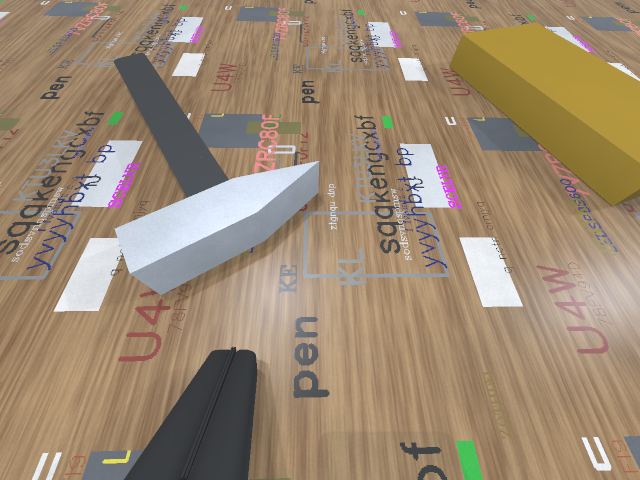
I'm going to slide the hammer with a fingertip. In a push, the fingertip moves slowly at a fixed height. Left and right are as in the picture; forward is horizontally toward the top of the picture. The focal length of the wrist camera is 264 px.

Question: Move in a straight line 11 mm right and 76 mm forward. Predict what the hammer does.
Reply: It slides, and turns counterclockwise by about 15° (seen from above).
